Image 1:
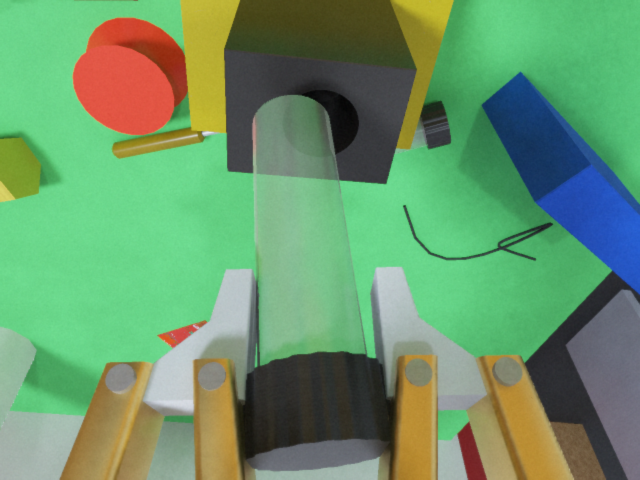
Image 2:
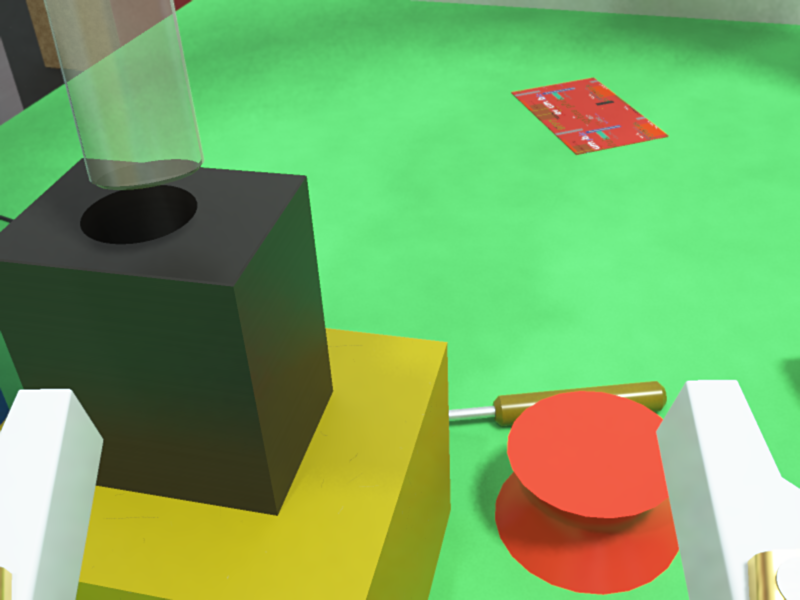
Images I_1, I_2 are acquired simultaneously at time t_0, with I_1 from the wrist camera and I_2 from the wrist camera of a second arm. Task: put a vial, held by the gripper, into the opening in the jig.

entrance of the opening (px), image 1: (320,125)
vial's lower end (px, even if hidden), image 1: (291,123)
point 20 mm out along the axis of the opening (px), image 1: (322,163)
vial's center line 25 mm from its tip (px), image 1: (297,194)
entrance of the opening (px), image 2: (139,212)
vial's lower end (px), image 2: (148,173)
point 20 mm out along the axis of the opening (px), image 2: (116,121)
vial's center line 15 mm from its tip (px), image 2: (130,92)
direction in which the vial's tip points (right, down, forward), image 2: [0.10, 0.90, 0.41]
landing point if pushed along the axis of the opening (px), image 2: (163,237)
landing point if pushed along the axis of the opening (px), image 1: (292,99)
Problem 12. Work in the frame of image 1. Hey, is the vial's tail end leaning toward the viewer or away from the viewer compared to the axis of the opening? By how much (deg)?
11 deg away
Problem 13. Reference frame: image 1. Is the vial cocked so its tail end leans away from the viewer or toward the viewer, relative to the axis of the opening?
away
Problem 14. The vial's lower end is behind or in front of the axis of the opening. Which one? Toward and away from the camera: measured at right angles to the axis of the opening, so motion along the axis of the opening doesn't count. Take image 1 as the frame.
in front
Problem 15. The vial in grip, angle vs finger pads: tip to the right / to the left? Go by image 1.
left
